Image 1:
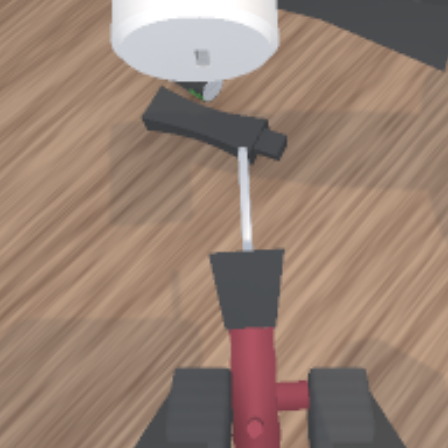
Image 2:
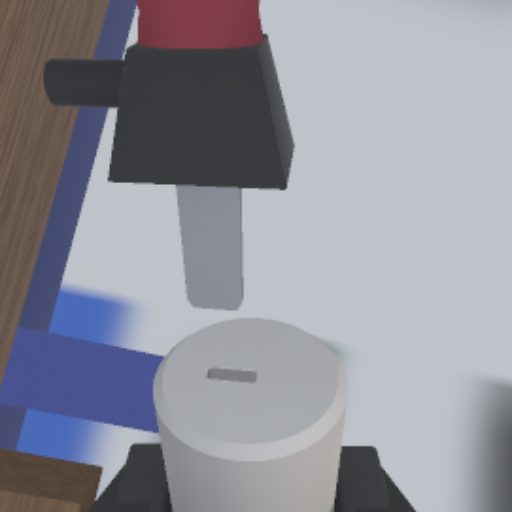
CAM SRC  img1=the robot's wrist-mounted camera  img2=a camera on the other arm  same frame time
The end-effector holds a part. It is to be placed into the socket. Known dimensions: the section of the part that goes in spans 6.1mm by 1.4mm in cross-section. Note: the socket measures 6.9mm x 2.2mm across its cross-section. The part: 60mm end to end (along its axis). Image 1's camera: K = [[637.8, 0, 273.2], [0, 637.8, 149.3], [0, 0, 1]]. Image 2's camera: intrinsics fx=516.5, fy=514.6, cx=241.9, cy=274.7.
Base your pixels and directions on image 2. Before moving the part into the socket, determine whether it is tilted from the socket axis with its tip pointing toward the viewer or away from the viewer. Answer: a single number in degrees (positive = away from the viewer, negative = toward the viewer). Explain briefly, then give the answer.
If it were straight, the part would be seen about 53° from end-on
It's seen about 53° from end-on
Its tail end leans 53 - 53 = 0°
Final answer: 0
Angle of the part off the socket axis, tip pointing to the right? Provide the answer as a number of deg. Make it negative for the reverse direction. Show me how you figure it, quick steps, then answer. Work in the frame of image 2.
Tip at [215, 306]
20 mm back along its center line: [205, 128]
If it were straight, that would be at [204, 128]
The difference has a component of 1.3 px to the right
At about 11.2 px/mm, that's 1.3 / 11.2 = 0.1 mm
Its tail end leans asin(0.1 / 20) = 0° that way
Final answer: 0
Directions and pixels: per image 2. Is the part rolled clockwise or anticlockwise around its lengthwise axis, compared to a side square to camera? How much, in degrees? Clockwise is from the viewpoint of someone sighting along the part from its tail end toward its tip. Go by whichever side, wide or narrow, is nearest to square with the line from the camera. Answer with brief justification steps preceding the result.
Across its tip, its midline runs from [194, 304] to [237, 307]
Square to the camera, that would run from [193, 307] to [237, 304]
So it's rolled about 13° clockwise
Final answer: 13° clockwise
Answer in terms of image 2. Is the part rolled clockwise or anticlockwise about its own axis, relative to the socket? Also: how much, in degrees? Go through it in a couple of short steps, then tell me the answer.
Across its tip, its midline runs from [194, 304] to [237, 307]
Matched to the socket, that would run from [194, 304] to [237, 308]
So it's rolled about 0°
Final answer: 0°
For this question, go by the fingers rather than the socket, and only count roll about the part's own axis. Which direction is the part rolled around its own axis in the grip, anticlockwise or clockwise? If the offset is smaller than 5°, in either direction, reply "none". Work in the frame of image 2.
none
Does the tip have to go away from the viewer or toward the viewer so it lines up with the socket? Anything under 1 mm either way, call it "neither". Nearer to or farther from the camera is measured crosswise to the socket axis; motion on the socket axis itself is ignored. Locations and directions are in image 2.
Away
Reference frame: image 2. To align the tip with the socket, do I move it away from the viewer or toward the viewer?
Away
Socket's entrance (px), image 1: [202, 59]
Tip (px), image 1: [243, 151]
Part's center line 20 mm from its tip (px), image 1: [249, 278]
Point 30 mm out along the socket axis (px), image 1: [207, 239]
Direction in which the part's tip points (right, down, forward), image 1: [-0.06, -0.95, 0.29]
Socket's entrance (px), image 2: [231, 374]
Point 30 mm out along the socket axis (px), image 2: [221, 169]
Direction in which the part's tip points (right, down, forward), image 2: [0.02, 0.83, 0.56]
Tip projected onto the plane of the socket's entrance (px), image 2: [222, 407]
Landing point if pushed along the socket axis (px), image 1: [239, 57]
